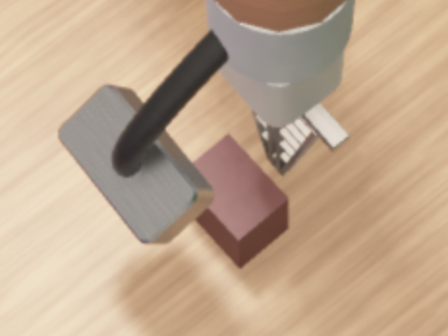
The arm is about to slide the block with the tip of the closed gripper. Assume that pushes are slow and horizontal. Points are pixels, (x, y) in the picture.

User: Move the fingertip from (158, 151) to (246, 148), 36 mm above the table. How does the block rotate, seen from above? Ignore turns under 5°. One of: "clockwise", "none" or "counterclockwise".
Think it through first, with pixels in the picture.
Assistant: In the picture, it goes mostly right.
The center of mass is at (234, 202). Projected to the push's height, it's at (233, 193).
The push's line passes above the center of mass.
Pushing right, above the center of mass, turns it clockwise.
Answer: clockwise
